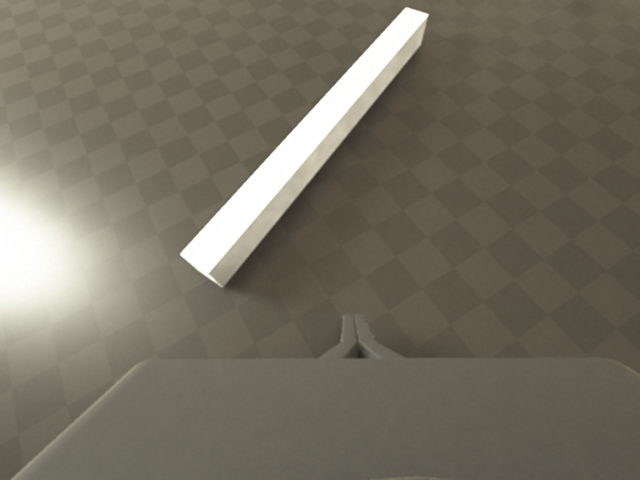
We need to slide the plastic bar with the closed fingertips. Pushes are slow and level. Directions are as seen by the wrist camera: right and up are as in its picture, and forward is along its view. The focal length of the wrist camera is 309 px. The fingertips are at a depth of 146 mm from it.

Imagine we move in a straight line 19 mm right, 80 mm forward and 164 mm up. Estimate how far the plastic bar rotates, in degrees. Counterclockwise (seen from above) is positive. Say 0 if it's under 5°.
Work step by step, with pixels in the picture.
The push goes from (353, 329) to (367, 73).
In the picture, it goes mostly up.
The center of mass is at (330, 123).
The push's line passes right of the center of mass.
Pushing up, right of the center of mass, turns it counterclockwise.
Answer: 9

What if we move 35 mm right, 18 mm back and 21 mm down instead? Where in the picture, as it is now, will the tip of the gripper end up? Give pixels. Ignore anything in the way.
(441, 393)
